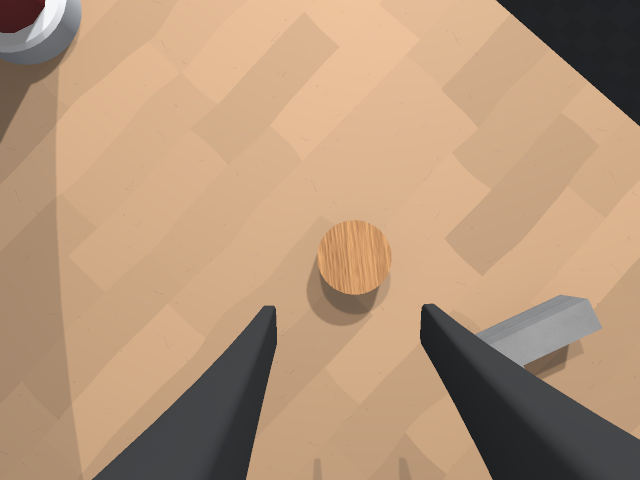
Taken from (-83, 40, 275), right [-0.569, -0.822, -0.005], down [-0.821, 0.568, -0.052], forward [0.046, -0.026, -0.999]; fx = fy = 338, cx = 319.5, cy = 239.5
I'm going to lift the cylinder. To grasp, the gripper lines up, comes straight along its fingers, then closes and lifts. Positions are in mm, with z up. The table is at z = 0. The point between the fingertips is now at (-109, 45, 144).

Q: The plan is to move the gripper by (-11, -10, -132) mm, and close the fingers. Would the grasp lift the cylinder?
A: No

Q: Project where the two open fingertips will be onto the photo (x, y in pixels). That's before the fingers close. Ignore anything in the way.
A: (318, 295) and (389, 294)

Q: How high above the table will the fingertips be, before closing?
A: 12 mm

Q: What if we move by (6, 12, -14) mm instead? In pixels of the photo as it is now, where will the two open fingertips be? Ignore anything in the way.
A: (249, 323) and (379, 322)

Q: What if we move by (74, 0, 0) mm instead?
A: (170, 167) and (310, 165)
